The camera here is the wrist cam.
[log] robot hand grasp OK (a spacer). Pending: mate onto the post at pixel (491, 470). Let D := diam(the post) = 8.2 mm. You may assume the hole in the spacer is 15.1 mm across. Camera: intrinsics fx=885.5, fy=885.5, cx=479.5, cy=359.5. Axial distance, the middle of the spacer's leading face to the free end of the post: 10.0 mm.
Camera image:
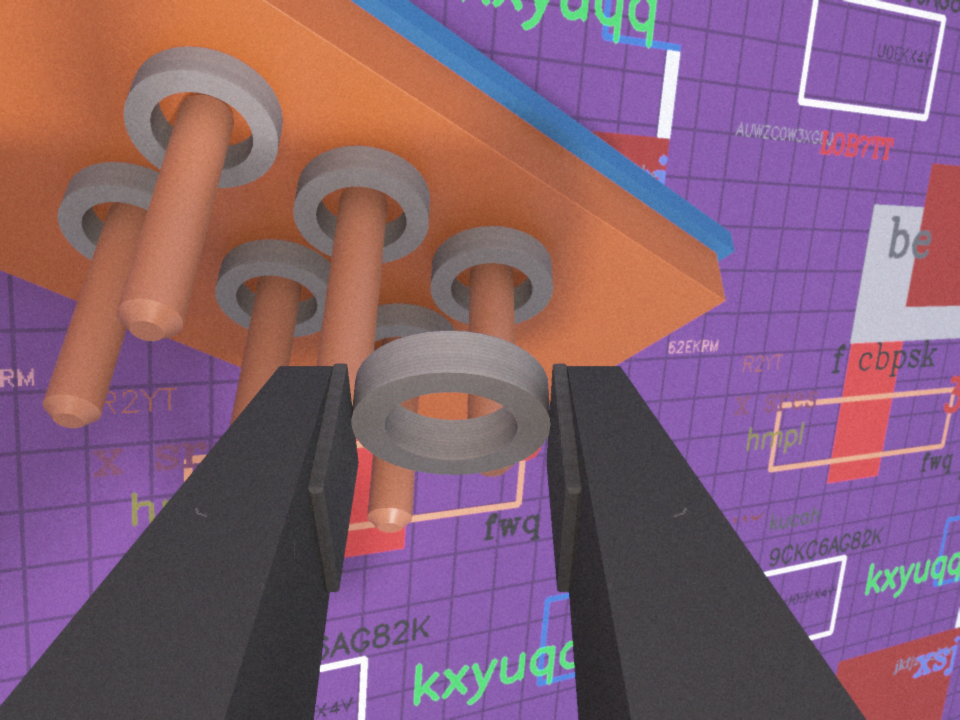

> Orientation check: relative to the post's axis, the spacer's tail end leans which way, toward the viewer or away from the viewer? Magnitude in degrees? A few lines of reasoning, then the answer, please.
If it were straight, the spacer would be seen about 57° from end-on
It's seen about 57° from end-on
Its tail end leans 57 - 57 = 0°
=> 0 degrees
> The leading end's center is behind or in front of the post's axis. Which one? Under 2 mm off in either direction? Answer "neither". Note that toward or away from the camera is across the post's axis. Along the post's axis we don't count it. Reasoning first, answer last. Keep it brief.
Leading end at (452, 386), post at (491, 470)
Gap along the axis ≈ 10.0 mm
Pushed straight on, it lands at (454, 319)
Its miss has a component of 148.1 px toward the viewer
Scale that way ≈ 3.75 px/mm
Offset = 148.1 / 3.75 = 39.5 mm
=> In front
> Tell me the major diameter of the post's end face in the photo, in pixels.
26
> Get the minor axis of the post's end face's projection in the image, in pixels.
12
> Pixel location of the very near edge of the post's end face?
(492, 464)
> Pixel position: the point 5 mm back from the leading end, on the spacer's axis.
(451, 423)
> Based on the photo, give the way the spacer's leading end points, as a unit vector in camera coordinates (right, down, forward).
[0.00, -0.82, 0.57]
